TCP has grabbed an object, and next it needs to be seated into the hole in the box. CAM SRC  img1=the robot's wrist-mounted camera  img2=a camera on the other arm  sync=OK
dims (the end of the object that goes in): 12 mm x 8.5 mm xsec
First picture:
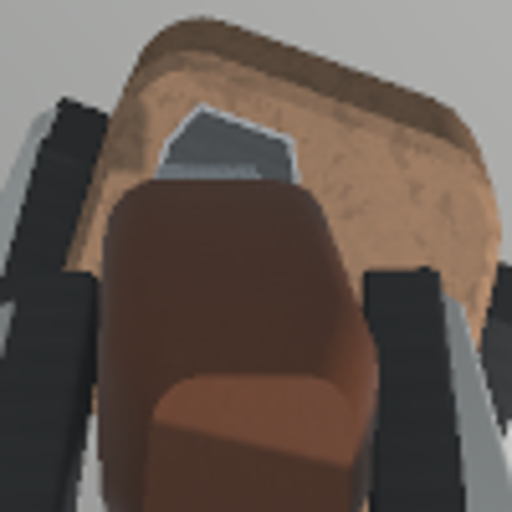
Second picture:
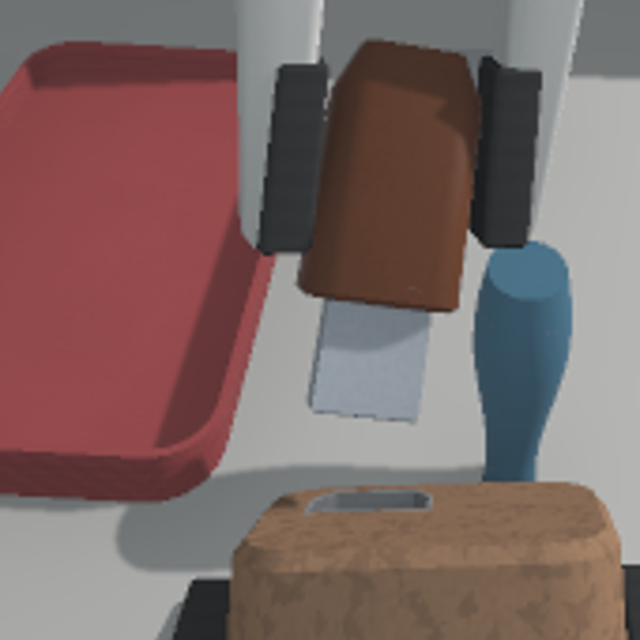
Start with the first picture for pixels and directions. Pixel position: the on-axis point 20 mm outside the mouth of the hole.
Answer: (215, 258)
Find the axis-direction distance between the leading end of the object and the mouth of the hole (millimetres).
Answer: 9 mm
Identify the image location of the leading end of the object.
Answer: (203, 219)
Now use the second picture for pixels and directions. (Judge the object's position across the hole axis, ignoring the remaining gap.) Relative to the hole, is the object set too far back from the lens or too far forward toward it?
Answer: Too far forward toward the lens, 1 mm.
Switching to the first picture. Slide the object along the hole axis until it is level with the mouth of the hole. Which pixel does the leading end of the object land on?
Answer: (210, 187)
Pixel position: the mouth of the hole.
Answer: (229, 179)
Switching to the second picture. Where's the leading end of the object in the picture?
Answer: (358, 411)
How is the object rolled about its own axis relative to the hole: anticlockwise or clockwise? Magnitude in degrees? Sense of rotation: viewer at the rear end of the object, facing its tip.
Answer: anticlockwise, 14.5°
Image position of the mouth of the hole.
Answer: (371, 500)
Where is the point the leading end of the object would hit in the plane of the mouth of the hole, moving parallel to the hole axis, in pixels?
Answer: (357, 503)
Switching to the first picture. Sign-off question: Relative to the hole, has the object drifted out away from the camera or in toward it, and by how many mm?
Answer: Out away from the camera, 1 mm
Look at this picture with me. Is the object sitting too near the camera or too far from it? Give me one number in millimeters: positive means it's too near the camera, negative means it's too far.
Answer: -1 mm
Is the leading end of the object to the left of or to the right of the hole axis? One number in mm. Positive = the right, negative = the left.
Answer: -2
